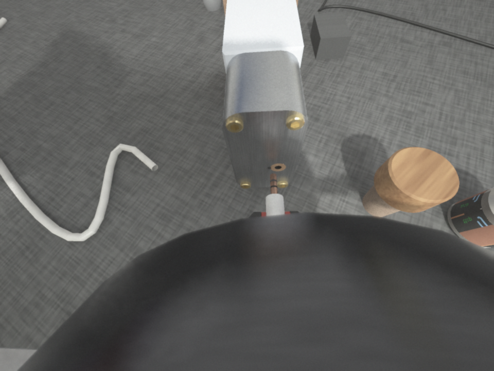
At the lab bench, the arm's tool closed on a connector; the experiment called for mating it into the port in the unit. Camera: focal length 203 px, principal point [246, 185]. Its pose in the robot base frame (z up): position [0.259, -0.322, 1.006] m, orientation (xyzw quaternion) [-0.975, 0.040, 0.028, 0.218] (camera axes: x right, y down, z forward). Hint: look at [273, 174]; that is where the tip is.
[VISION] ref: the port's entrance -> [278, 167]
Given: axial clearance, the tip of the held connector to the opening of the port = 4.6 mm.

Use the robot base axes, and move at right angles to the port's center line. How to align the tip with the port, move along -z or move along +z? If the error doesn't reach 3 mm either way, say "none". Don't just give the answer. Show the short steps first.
Move right ≈ 2.8 mm, along [0.99, -0.07, 0.08]
Move farther from the camera ≈ 0.8 mm, along [0.08, -0.01, -1.00]
z: 2.8 × 0.08 + 0.8 × -1.0 = -0.6 mm
Final answer: none

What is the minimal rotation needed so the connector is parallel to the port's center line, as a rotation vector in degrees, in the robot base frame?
[8, -1, 0]

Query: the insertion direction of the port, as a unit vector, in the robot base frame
[0.07, 1.00, 0.00]

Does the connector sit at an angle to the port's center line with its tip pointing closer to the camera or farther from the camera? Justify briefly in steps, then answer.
If it were straight, the connector would be seen about 62° from end-on
It's seen about 54° from end-on
Its rear end leans 62 - 54 = 8° closer to the camera, so its tip points farther from the camera
Final answer: Farther

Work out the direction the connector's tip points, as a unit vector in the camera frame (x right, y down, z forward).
[0.02, -0.84, 0.54]

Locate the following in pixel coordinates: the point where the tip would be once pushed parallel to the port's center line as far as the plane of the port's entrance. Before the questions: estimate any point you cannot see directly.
[272, 167]
